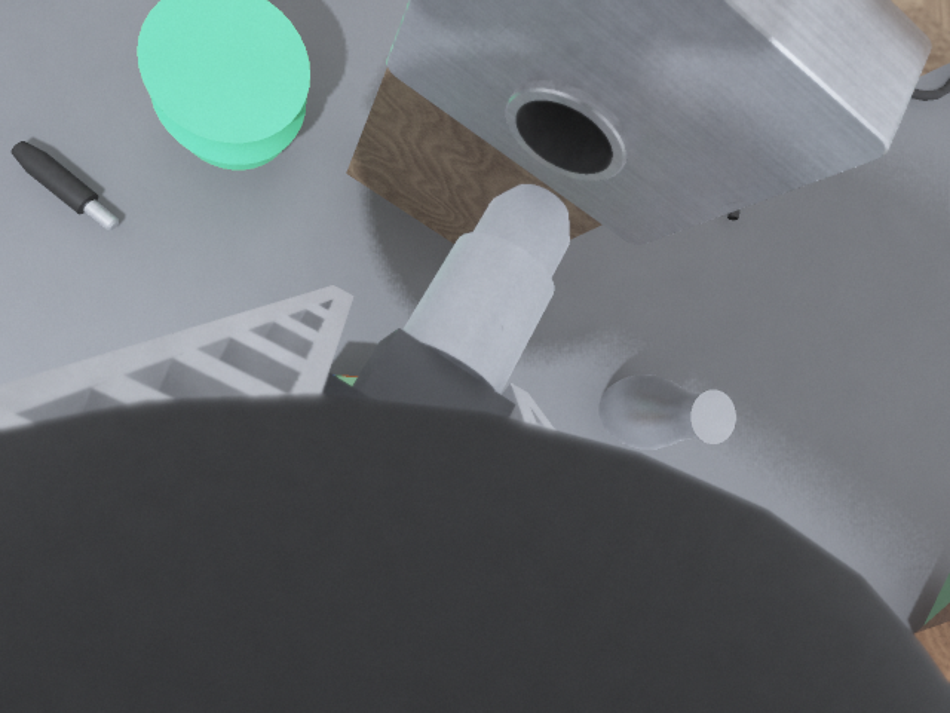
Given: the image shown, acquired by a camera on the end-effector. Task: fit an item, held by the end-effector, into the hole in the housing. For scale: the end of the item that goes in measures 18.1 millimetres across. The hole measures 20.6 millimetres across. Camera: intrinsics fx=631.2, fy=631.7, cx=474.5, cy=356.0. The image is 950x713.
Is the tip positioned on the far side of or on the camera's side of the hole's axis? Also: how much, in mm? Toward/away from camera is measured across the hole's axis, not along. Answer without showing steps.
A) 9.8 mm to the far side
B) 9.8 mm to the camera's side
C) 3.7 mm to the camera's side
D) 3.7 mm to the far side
A
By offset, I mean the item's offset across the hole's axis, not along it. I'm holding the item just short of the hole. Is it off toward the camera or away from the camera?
It's off away from the camera.
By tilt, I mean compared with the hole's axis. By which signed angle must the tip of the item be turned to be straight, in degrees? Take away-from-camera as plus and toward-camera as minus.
-7°
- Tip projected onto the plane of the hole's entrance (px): [560, 167]
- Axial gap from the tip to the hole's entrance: 9.9 mm
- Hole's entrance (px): [563, 139]
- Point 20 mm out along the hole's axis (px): [516, 225]
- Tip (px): [539, 206]
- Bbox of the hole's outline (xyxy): [515, 100, 612, 174]
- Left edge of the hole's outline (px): [516, 113]
